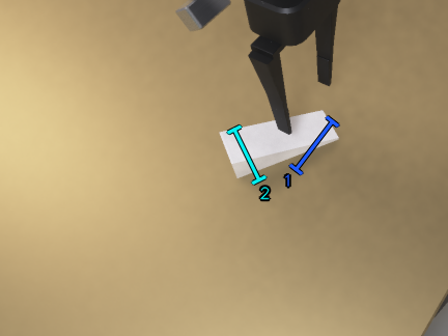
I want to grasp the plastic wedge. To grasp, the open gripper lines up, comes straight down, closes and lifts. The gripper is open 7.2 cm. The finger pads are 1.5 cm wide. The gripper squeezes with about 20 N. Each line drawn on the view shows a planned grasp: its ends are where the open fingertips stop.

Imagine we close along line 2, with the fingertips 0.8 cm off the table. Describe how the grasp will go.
It's held firmly, and lifts cleanly.
